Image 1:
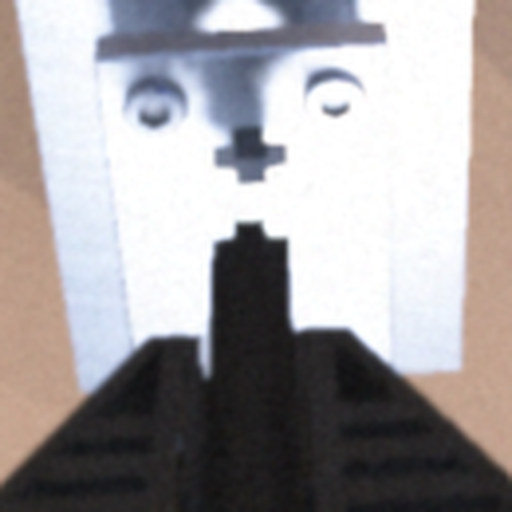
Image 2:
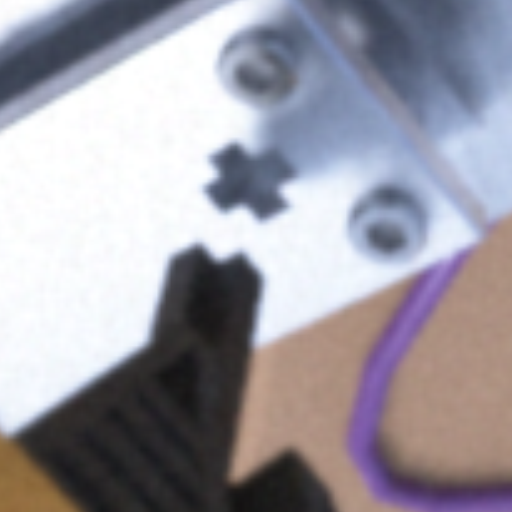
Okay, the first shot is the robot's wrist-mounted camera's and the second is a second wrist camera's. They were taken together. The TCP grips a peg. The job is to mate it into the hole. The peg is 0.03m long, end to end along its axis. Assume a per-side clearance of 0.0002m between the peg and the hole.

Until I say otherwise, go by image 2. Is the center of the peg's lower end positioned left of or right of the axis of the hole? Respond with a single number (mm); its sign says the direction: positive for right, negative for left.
-0.9
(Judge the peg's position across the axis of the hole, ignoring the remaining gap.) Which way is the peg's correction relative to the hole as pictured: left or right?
Right
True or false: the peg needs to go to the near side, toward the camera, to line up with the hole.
True
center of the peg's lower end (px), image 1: (251, 247)
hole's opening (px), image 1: (250, 156)
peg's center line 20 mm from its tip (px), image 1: (252, 448)
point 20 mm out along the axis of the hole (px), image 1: (250, 326)
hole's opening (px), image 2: (248, 182)
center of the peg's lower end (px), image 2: (214, 282)
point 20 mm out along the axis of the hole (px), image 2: (207, 378)
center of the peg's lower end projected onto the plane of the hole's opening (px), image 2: (234, 189)
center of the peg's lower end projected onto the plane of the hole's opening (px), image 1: (251, 167)
